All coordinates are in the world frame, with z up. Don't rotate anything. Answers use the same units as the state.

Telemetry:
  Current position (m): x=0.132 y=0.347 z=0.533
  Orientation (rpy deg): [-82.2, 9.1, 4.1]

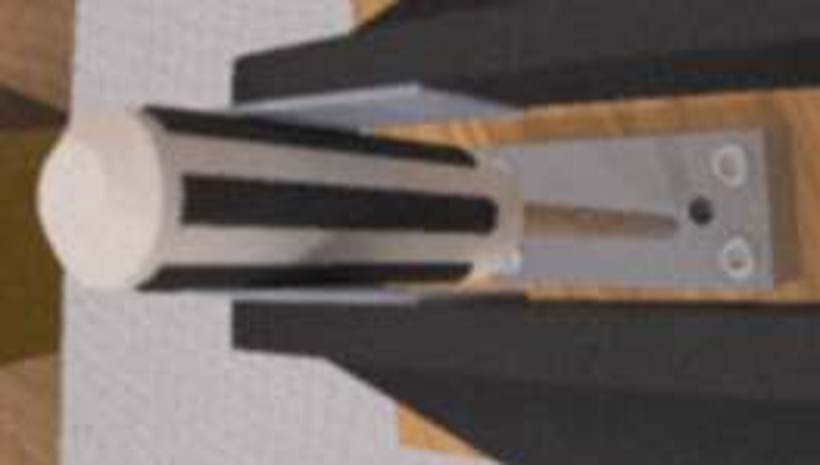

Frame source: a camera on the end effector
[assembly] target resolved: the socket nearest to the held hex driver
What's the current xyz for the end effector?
x=0.132 y=0.347 z=0.533
